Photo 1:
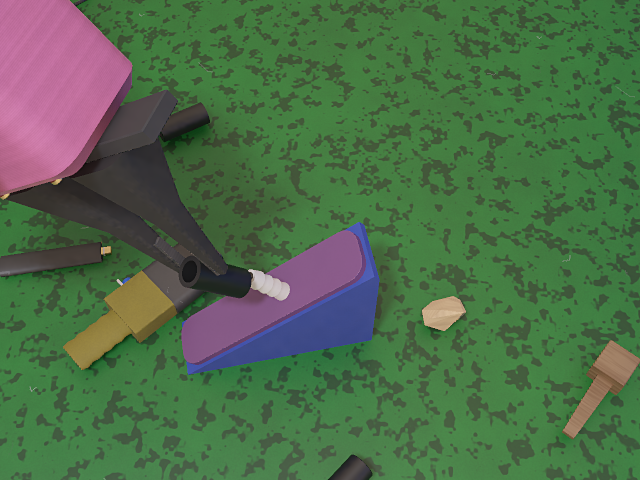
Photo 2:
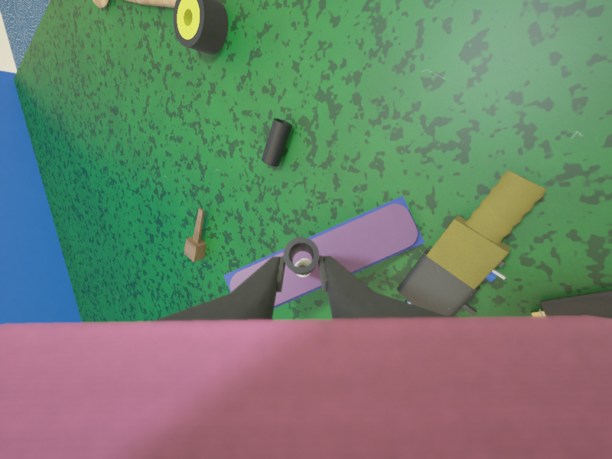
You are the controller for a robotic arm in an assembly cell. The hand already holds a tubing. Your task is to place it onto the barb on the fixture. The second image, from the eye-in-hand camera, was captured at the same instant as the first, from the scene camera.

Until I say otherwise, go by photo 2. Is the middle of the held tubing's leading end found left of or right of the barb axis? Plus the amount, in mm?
Right, 0.4 mm

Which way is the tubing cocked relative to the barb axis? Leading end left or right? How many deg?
Left, 3°

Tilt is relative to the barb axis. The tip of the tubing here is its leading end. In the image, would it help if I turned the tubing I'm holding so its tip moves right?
Yes

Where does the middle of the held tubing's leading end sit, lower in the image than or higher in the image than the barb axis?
Higher

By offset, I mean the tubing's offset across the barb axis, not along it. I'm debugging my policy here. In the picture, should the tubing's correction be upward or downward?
Downward

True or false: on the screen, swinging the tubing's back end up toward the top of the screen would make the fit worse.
True
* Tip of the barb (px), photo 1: (249, 276)
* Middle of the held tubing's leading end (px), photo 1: (241, 283)
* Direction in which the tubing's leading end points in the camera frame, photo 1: [0.63, 0.20, 0.75]
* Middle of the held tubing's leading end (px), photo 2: (302, 260)
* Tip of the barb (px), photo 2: (302, 269)
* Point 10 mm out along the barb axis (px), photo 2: (301, 270)
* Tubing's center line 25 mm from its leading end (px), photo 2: (301, 256)
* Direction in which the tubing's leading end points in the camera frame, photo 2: [0.01, 0.18, 0.98]
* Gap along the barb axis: 4.1 mm
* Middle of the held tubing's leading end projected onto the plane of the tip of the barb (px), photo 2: (303, 260)
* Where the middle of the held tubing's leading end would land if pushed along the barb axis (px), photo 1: (247, 285)
